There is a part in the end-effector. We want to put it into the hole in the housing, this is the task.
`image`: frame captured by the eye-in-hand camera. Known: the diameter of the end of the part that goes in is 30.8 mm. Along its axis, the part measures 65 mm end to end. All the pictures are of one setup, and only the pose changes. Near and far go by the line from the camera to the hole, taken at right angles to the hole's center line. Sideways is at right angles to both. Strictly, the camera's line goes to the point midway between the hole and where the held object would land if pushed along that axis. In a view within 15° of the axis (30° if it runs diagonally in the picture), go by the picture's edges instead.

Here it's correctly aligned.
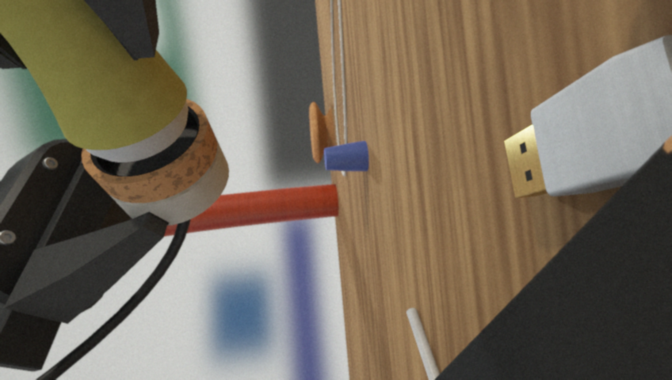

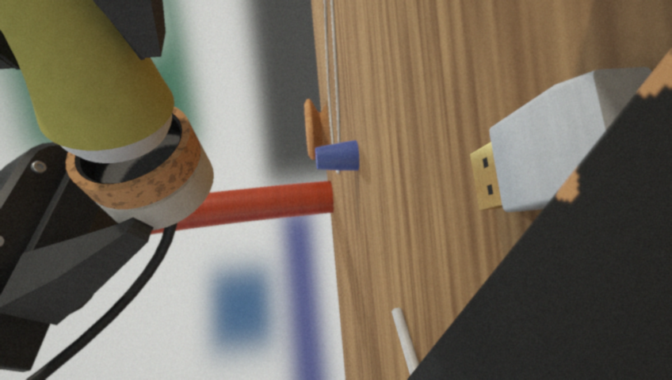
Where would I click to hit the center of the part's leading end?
(119, 129)
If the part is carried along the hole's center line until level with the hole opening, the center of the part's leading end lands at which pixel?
(129, 142)
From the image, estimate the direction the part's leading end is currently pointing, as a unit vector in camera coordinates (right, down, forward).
[-0.12, 0.61, 0.78]

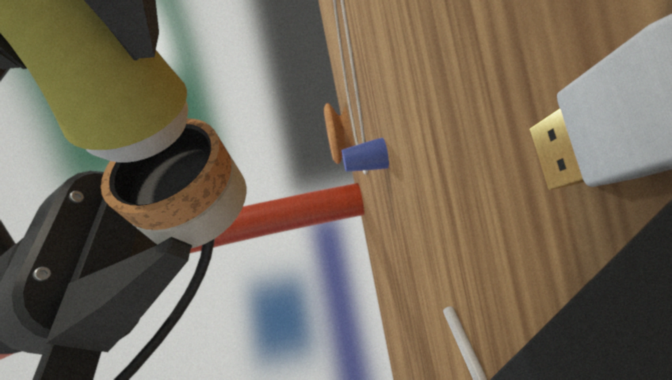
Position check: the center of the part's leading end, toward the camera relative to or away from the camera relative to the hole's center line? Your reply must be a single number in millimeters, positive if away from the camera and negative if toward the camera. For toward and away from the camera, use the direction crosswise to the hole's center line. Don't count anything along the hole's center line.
6.8
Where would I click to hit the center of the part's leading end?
(141, 128)
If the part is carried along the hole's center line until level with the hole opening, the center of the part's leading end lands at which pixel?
(157, 147)
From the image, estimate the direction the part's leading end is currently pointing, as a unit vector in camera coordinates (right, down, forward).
[0.07, 0.60, 0.80]

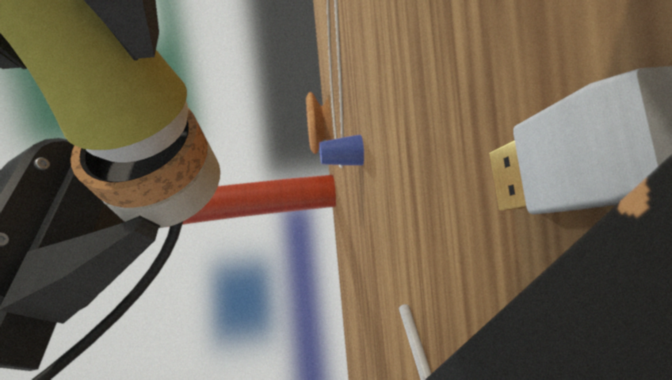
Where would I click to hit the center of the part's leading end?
(141, 128)
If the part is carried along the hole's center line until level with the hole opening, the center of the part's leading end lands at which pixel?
(146, 135)
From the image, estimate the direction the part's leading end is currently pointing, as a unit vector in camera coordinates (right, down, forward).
[0.07, 0.60, 0.80]

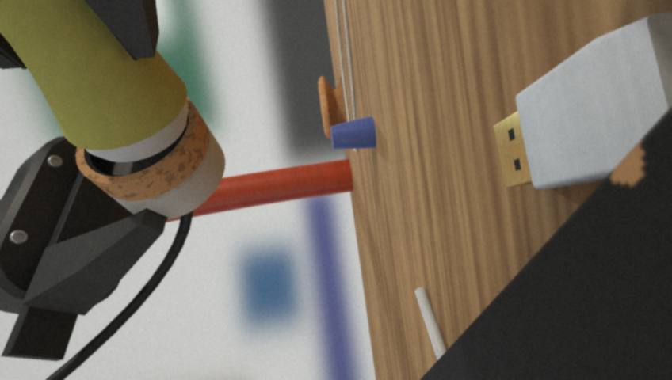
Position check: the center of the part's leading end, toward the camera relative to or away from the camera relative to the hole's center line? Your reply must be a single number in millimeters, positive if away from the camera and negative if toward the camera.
-1.9
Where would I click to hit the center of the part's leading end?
(141, 128)
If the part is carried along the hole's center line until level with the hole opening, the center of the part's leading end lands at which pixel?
(144, 131)
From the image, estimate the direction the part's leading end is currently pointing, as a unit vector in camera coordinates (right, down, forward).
[0.07, 0.60, 0.80]

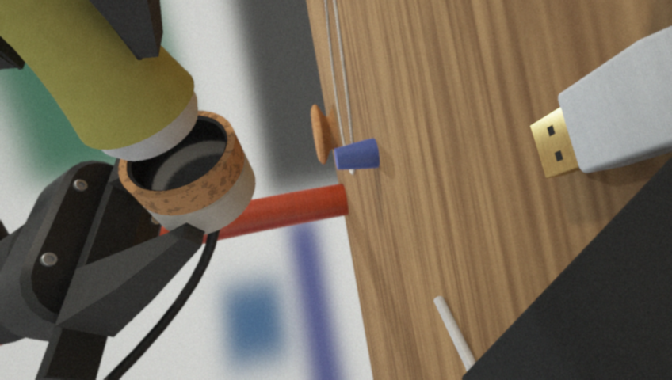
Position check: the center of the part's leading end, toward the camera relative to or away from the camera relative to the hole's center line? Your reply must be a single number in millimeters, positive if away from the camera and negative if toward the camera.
2.0
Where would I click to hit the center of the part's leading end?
(154, 126)
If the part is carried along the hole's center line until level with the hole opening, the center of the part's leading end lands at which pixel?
(171, 149)
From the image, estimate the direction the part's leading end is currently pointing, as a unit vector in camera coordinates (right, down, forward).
[0.20, 0.58, 0.79]

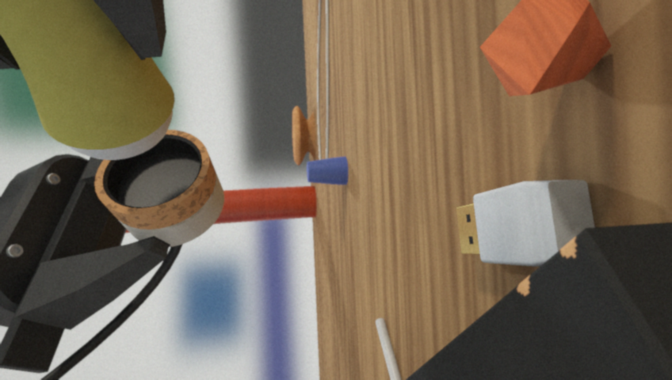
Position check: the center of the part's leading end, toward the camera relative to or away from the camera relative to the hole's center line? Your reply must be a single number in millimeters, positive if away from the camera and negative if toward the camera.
1.9
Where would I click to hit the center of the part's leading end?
(121, 124)
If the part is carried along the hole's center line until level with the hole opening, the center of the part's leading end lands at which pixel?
(148, 166)
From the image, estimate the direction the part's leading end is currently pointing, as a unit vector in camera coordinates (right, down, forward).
[-0.12, 0.55, 0.82]

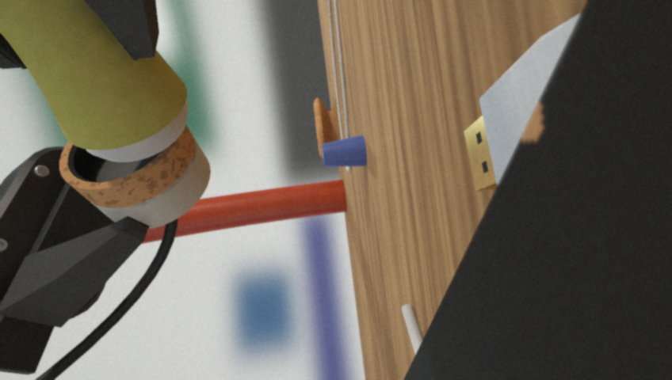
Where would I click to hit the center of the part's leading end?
(141, 128)
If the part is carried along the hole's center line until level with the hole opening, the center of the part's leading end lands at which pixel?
(146, 135)
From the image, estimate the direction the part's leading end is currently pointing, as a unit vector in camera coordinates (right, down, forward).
[0.07, 0.60, 0.80]
